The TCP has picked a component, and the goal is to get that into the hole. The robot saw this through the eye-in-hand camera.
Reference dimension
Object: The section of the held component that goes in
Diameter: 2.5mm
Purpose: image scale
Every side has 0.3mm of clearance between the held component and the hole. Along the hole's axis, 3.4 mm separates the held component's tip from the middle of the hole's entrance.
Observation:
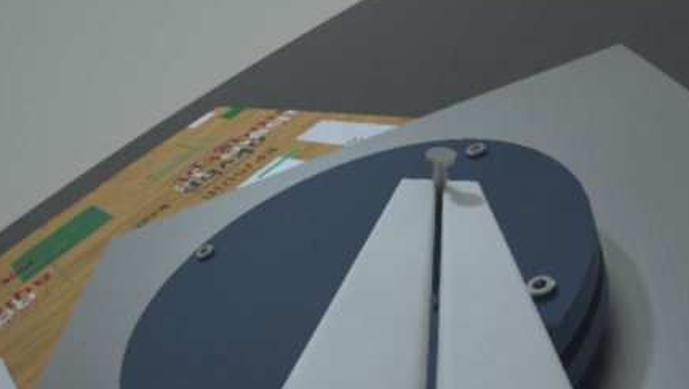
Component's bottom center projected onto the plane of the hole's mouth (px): (440, 306)
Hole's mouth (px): (440, 306)

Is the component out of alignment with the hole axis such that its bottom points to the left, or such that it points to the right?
Left

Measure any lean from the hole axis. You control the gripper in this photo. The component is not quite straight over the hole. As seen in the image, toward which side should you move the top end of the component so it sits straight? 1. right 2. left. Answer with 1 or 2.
2
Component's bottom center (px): (435, 294)

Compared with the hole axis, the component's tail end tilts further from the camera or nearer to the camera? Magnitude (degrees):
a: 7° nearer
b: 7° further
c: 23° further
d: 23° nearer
a

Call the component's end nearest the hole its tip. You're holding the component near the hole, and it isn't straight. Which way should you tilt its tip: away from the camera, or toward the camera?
toward
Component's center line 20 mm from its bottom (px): (438, 211)
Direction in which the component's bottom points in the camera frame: [-0.01, 0.87, 0.50]
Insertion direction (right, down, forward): [0.35, 0.83, 0.43]
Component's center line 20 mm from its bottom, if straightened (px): (401, 215)
